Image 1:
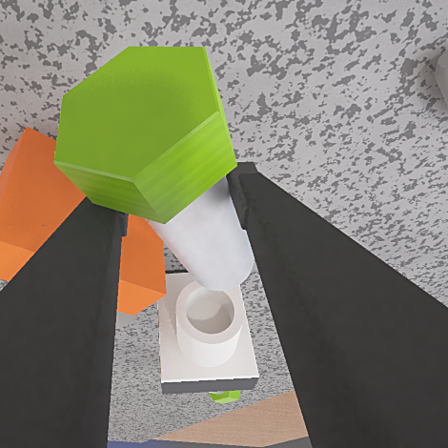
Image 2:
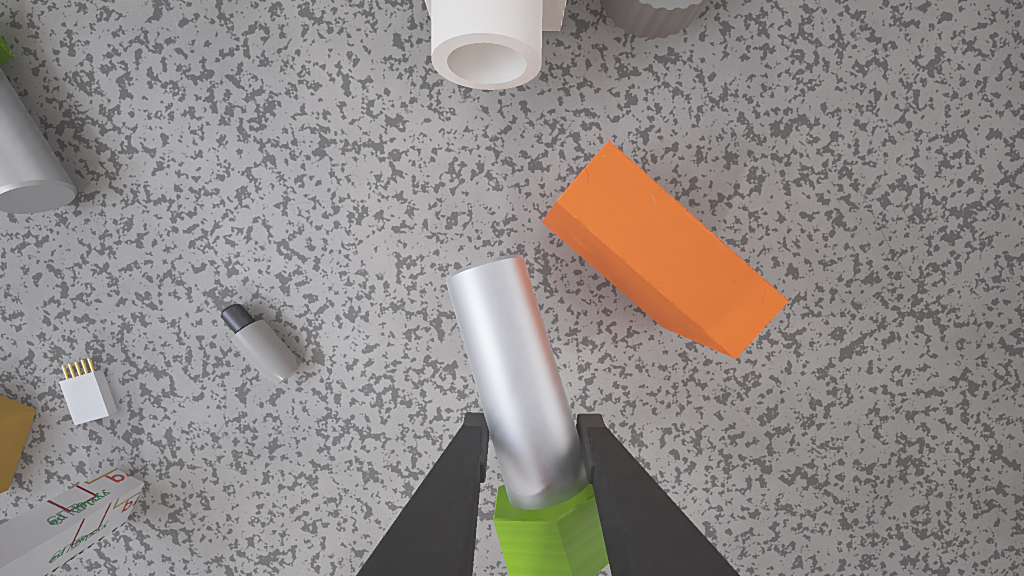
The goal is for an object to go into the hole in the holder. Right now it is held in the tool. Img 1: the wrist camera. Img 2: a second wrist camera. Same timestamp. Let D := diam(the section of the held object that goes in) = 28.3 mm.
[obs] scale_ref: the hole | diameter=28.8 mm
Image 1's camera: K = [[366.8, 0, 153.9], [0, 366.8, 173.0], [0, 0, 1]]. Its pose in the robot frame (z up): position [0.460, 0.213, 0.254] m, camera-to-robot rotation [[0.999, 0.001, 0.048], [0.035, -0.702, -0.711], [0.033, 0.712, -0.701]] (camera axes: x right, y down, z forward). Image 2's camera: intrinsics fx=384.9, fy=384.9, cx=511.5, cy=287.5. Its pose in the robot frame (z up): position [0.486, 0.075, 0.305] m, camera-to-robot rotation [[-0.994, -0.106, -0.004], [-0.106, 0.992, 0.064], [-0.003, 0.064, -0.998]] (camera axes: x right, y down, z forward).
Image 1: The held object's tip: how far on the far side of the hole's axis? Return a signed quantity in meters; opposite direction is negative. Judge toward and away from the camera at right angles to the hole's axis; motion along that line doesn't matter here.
-0.0104
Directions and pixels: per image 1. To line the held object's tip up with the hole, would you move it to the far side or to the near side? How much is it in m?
0.0104 m to the far side
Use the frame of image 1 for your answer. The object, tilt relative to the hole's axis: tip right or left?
right
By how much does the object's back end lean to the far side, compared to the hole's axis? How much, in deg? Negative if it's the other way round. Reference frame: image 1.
-12.4
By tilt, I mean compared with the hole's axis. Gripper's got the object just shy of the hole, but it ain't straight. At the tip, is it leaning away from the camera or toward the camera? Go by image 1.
Away
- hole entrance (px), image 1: [209, 309]
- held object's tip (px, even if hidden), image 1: [220, 258]
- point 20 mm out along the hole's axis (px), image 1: [211, 293]
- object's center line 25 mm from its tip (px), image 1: [206, 234]
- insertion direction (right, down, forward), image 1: [0.06, 0.70, 0.71]
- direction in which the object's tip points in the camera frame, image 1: [0.35, 0.54, 0.76]
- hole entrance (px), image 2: [486, 65]
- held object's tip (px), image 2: [484, 266]
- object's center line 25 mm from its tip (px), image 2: [504, 335]
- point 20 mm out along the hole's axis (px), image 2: [486, 121]
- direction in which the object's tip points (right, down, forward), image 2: [-0.29, -0.95, 0.07]
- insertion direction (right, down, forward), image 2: [0.01, -1.00, -0.06]
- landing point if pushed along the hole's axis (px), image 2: [485, 49]
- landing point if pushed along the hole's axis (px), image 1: [211, 327]
